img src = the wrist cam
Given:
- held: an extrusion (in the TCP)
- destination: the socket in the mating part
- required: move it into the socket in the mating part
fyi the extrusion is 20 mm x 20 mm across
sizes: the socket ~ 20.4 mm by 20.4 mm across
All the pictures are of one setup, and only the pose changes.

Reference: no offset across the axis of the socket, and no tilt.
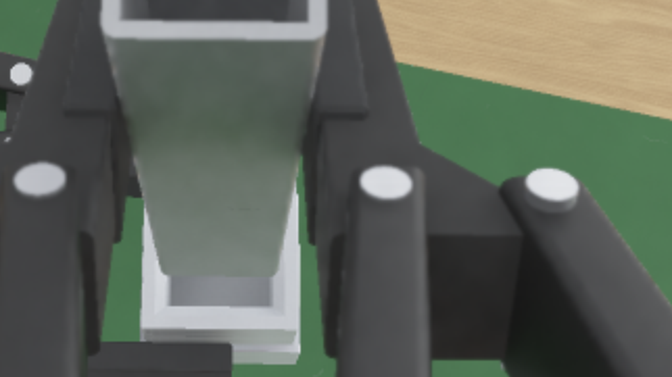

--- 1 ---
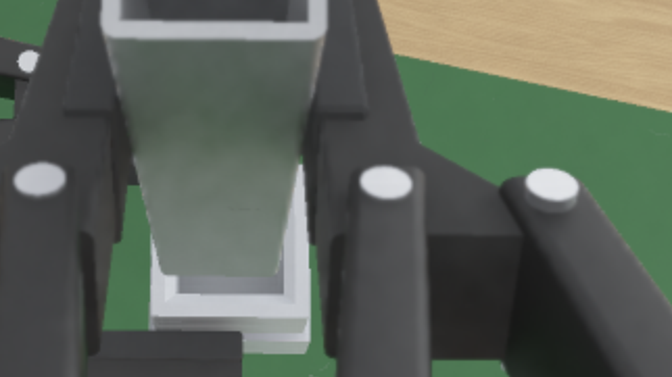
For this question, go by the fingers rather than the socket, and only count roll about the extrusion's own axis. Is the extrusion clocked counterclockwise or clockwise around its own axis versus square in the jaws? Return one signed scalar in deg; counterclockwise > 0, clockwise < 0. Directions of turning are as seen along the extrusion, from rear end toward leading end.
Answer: 0
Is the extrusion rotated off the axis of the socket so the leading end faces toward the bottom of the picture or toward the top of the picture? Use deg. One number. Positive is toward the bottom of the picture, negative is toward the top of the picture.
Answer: 0
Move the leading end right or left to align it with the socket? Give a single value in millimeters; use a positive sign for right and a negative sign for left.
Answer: 2.0
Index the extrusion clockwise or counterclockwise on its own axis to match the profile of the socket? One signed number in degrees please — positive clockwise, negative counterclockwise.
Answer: 0
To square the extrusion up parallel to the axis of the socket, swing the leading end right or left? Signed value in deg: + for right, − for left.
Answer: 0

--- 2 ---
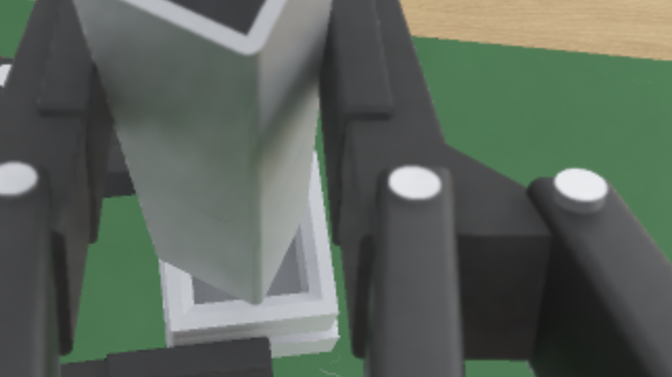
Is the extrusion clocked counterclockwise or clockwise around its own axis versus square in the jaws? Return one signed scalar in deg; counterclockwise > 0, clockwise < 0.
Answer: -26
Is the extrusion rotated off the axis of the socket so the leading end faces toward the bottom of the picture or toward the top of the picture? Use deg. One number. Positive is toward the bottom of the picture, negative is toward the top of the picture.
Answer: 2
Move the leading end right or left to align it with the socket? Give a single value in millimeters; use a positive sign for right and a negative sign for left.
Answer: 2.4
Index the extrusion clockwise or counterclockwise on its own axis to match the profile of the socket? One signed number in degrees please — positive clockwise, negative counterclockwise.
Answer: -33
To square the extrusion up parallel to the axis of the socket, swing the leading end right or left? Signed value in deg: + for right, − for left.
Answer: -2

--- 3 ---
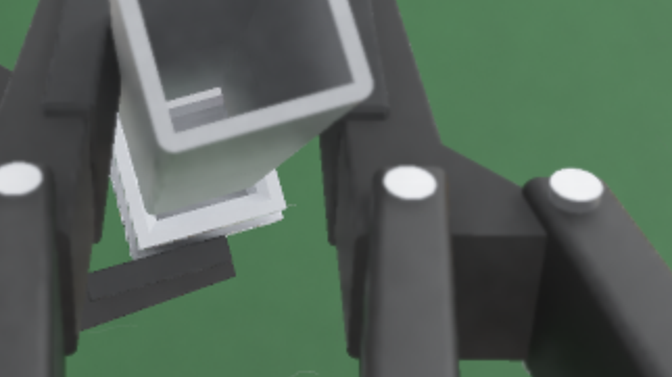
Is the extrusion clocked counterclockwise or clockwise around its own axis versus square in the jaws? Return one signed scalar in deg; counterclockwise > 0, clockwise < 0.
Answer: 17
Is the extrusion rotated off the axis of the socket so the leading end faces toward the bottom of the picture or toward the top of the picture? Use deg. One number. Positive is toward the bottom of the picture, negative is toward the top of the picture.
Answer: 0
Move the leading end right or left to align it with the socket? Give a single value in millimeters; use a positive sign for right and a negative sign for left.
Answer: 2.6
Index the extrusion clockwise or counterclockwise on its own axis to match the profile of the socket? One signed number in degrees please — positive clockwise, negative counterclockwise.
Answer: 0
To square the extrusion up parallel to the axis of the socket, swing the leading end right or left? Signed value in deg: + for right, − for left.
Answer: -1

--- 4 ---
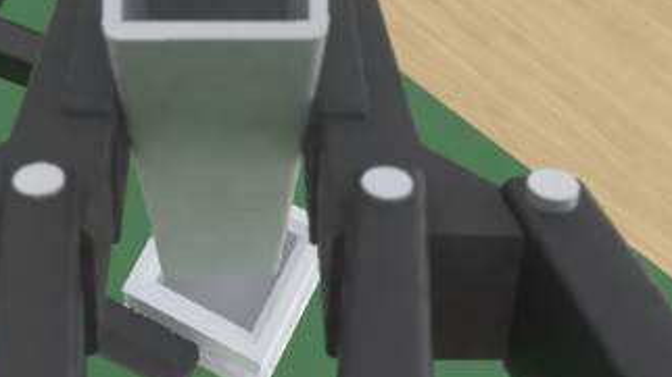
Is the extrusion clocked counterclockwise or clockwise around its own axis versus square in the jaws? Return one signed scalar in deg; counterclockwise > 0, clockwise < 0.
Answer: 1
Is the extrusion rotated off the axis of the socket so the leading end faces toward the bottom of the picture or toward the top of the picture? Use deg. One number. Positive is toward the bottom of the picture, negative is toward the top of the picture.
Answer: 0
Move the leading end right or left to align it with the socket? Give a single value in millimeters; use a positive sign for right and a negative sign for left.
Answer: 1.5
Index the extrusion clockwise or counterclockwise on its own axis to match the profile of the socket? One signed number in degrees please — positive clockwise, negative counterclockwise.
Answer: 28
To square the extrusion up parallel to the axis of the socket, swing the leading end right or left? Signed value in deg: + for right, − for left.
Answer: 0

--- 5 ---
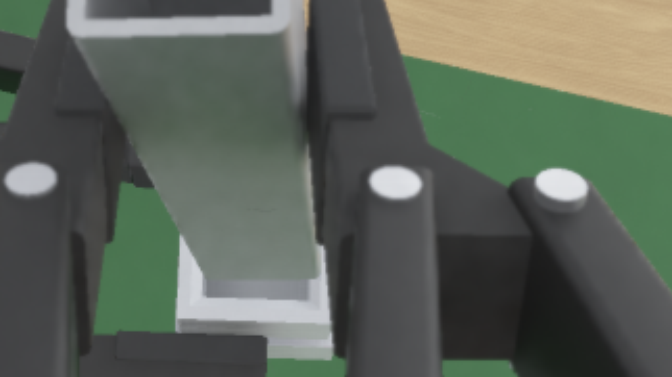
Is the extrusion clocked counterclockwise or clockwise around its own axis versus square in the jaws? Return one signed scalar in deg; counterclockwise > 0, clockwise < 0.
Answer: 0
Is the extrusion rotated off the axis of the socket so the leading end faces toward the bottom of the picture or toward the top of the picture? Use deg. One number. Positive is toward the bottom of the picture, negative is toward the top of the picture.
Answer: 0
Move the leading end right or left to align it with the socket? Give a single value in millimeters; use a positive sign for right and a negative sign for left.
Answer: -0.8
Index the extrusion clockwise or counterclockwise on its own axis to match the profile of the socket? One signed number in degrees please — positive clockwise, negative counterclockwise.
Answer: 2
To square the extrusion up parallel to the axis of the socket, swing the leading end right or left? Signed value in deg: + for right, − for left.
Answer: -4

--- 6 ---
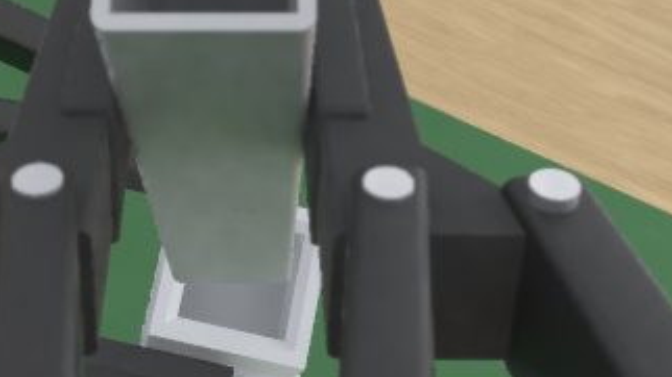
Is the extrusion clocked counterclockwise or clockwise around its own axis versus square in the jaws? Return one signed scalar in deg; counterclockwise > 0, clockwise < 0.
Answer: 0
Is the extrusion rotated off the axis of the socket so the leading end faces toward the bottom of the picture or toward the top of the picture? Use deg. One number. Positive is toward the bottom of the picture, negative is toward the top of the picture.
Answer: 2
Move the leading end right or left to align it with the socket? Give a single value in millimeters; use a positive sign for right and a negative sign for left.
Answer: 4.0
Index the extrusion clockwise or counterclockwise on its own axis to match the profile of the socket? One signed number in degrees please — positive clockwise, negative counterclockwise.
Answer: 11
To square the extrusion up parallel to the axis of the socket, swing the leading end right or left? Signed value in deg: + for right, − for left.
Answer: -6

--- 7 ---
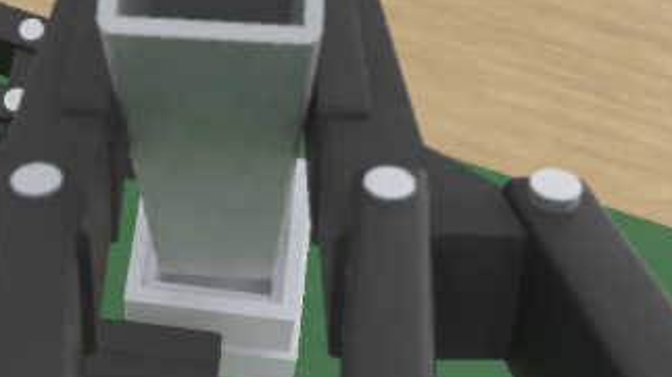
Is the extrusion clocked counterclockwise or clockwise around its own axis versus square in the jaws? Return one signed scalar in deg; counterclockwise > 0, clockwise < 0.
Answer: -3
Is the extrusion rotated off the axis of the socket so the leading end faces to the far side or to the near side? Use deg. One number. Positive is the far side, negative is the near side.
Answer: 7
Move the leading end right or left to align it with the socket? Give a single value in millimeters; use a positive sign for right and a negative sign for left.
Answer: 0.0
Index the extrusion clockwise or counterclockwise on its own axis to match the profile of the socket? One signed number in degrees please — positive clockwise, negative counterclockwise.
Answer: 4
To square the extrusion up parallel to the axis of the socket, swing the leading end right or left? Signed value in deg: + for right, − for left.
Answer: 0
